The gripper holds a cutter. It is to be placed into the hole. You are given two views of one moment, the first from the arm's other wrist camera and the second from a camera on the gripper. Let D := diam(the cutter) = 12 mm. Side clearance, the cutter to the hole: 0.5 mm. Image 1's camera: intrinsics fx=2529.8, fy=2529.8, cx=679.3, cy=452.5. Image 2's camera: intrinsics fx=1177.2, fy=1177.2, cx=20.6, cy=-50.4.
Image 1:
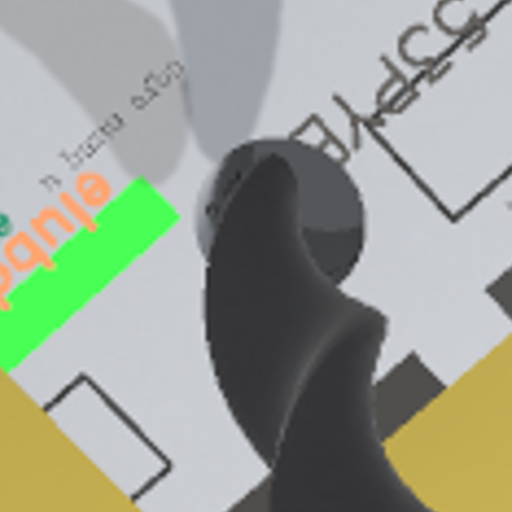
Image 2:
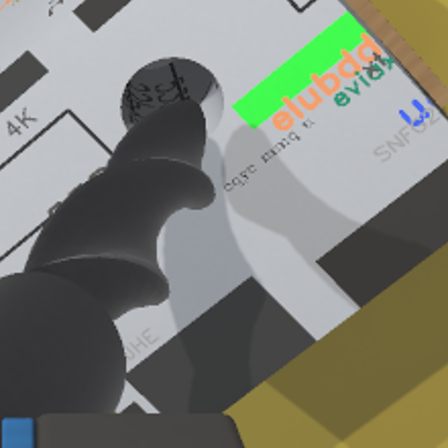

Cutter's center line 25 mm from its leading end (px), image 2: x=143, y=204
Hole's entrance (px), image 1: x=280, y=222
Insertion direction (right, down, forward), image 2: [0.00, -0.28, 0.96]
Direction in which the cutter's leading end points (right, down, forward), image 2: [0.28, -0.06, 0.96]
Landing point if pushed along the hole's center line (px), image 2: x=172, y=115
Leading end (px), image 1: x=260, y=229
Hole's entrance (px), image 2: x=172, y=105
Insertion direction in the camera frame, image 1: [0.00, -0.29, 0.96]
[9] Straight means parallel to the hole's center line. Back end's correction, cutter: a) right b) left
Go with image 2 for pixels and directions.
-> a
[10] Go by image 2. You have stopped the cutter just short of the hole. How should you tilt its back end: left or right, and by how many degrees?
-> Right, 12.0°
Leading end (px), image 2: x=181, y=147
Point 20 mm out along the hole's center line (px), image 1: x=237, y=281
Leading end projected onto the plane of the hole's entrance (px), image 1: x=279, y=204
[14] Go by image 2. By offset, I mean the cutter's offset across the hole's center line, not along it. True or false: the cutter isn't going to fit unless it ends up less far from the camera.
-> True
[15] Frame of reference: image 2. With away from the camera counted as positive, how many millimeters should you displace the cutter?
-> -1.3 mm
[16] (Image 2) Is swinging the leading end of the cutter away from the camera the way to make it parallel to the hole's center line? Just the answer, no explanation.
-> No
